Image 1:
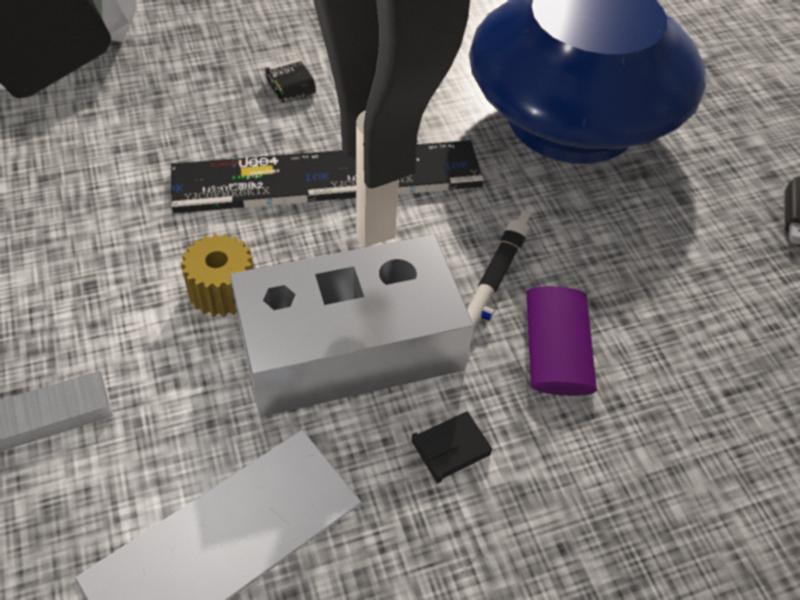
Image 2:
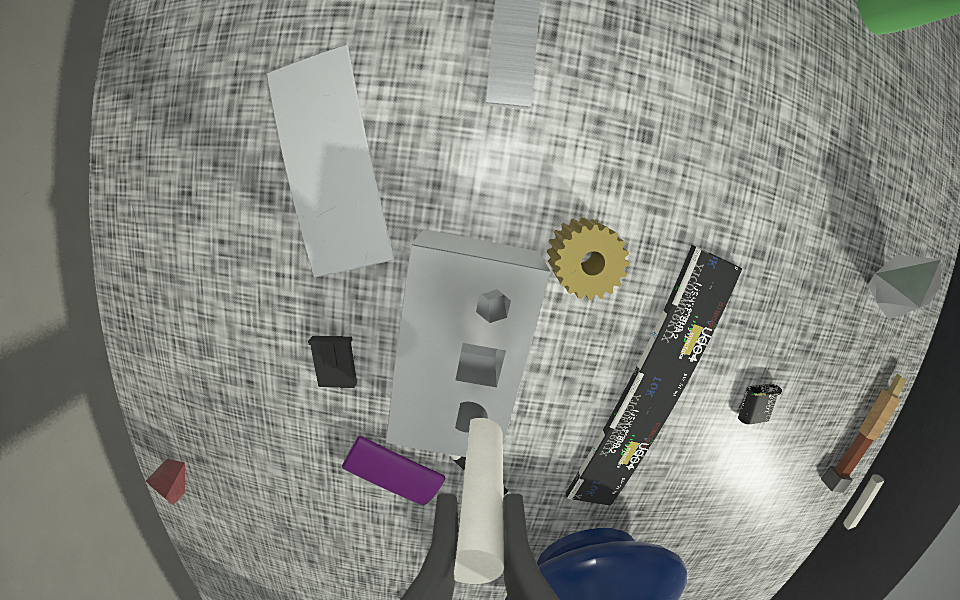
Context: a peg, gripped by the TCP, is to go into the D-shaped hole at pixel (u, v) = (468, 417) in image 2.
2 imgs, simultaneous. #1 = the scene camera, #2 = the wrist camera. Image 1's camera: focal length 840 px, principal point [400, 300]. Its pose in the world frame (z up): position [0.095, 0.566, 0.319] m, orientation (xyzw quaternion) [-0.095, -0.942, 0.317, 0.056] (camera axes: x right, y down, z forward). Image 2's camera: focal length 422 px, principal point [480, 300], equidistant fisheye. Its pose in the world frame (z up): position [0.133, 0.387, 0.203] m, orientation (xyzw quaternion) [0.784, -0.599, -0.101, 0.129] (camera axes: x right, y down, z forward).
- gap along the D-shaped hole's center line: 21 mm

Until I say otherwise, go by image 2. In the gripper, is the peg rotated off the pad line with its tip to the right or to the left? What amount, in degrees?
right, 2°
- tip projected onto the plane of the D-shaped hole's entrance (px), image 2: [481, 401]
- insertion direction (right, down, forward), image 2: [0.00, -0.32, 0.95]
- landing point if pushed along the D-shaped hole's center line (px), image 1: [374, 271]

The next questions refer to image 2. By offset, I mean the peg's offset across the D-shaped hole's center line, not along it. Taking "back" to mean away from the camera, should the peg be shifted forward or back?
back
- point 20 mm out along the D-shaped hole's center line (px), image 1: [400, 239]
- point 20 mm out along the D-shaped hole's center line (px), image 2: [467, 450]

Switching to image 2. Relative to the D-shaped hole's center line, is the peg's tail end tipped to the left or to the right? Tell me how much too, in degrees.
left, 2°

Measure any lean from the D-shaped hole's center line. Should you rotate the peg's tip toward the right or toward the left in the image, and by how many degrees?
Toward the left, 2°

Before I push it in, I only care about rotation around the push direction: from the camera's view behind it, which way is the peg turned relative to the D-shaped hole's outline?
Counterclockwise
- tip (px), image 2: [480, 435]
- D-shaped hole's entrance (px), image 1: [397, 273]
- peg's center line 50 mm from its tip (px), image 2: [473, 553]
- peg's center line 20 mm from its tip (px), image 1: [377, 197]
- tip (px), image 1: [376, 234]

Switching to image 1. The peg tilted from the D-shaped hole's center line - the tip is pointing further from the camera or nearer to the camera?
further
